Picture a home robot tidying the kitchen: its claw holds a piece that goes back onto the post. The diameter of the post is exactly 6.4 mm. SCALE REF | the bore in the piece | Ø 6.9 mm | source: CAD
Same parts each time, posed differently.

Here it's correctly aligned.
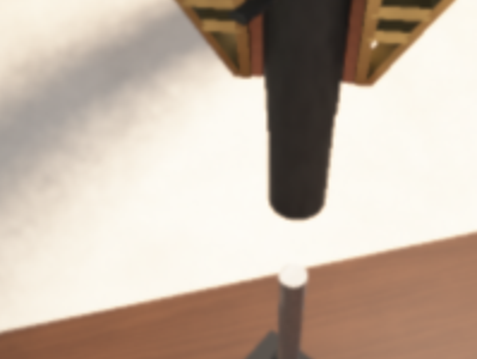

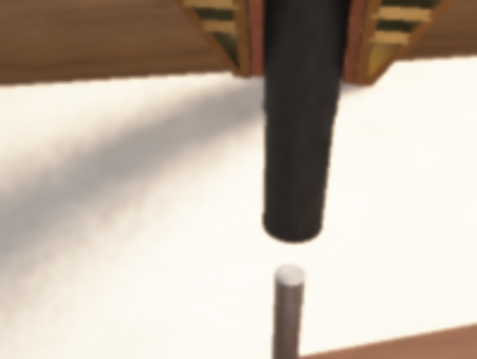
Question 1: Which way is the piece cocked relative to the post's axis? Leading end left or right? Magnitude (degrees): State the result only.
0°
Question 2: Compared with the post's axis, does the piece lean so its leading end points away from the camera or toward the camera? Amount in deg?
0°
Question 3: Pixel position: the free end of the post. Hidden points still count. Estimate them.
[290, 273]
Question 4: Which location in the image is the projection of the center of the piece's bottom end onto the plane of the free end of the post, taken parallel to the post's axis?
[289, 273]

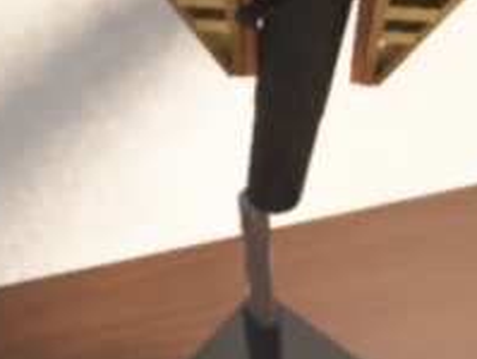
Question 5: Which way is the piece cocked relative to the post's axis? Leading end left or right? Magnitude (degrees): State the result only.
Left, 7°
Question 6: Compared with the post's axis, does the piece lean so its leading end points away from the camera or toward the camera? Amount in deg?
Away, 1°
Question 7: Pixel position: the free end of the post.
[253, 197]
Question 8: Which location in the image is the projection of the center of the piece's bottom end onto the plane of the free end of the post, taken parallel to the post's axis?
[273, 194]

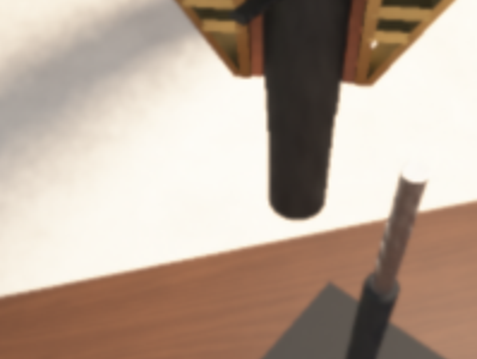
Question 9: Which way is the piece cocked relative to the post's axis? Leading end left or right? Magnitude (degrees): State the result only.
0°
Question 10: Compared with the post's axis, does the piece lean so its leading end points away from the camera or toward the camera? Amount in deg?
0°
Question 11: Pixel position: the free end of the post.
[415, 171]
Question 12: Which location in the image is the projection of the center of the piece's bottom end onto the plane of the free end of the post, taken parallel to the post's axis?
[295, 223]

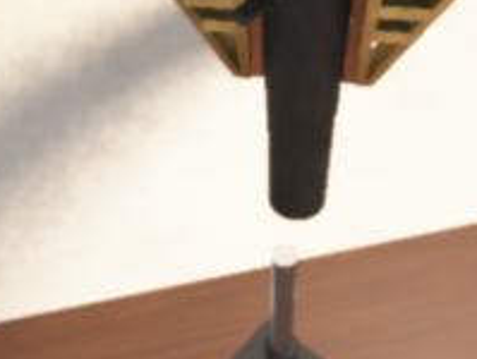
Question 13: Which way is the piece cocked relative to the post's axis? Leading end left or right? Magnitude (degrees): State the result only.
0°
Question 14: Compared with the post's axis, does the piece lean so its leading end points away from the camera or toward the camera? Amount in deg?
0°
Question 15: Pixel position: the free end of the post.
[284, 254]
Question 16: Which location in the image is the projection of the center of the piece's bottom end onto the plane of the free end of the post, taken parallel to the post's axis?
[292, 275]

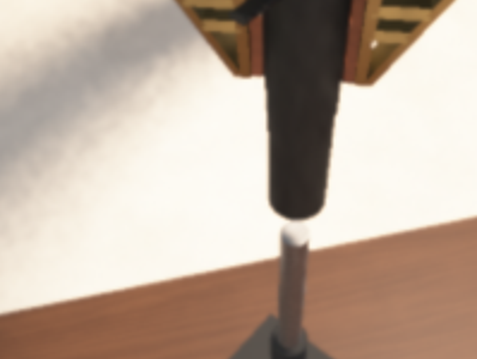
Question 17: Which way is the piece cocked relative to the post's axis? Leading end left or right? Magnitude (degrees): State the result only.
0°
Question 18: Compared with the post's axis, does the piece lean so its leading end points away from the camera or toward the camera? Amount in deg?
0°
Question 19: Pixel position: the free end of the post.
[295, 233]
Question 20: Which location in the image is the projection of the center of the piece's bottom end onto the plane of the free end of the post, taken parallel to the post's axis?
[295, 232]

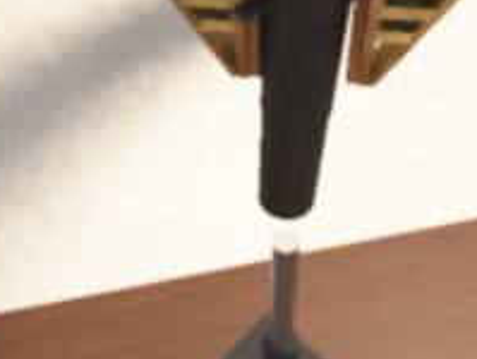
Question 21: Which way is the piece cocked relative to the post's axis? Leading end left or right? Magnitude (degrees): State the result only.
Left, 2°
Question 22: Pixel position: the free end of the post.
[286, 240]
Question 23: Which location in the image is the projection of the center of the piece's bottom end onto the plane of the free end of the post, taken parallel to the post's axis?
[283, 246]

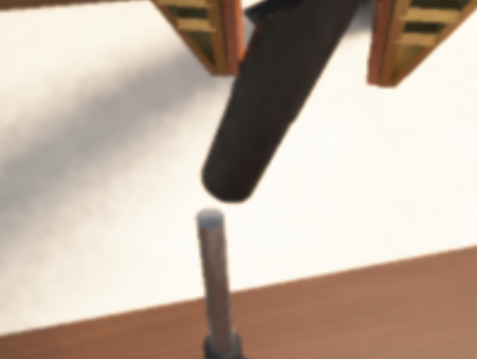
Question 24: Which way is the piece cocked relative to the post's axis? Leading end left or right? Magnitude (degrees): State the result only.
Left, 17°
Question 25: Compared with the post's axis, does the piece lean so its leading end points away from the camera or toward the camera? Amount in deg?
Away, 14°
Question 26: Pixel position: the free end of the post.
[210, 217]
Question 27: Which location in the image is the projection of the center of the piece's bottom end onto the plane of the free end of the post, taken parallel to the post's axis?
[230, 218]
